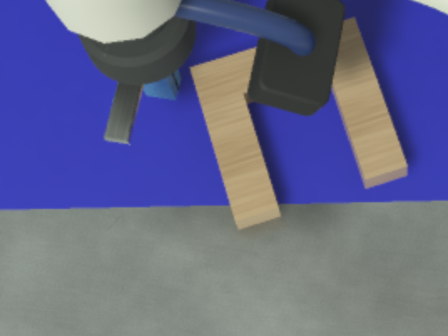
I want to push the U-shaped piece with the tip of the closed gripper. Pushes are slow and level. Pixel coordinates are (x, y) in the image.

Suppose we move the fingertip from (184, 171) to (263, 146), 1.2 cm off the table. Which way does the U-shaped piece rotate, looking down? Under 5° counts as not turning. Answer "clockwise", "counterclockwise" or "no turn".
counterclockwise
